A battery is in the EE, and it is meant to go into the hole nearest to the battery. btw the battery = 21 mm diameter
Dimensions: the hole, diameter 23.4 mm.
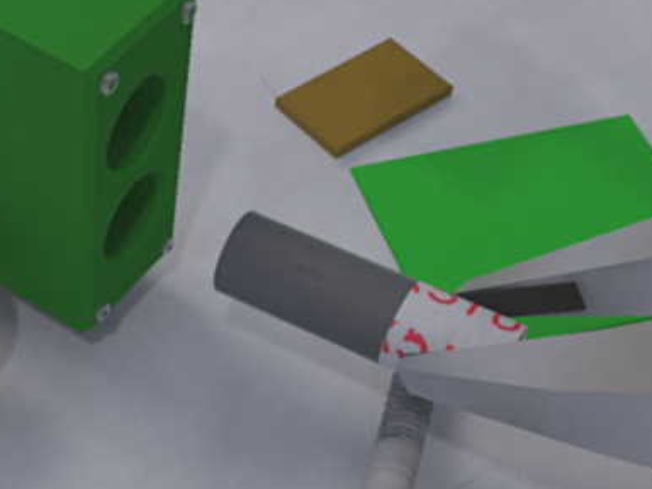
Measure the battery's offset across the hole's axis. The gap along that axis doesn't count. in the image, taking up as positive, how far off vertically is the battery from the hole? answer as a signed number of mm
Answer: +4.9 mm
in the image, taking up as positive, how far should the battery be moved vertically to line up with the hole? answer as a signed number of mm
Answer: -4.9 mm
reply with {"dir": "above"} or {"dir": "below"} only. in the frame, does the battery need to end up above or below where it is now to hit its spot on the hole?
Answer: {"dir": "below"}
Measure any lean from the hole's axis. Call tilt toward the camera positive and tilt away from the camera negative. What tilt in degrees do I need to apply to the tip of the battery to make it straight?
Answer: -2°
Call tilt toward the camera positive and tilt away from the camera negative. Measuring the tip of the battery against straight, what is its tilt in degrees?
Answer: +2°
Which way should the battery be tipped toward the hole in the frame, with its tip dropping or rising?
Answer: rising
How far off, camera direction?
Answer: 3.9 mm too far from the camera.
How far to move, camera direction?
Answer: 3.9 mm toward the camera.
